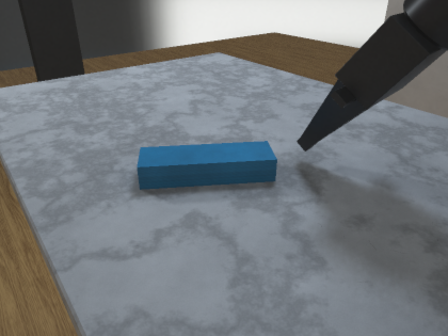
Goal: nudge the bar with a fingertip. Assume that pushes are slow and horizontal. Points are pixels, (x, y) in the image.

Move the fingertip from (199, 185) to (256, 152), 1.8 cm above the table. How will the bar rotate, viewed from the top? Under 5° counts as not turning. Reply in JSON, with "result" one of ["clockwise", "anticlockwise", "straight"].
{"result": "anticlockwise"}
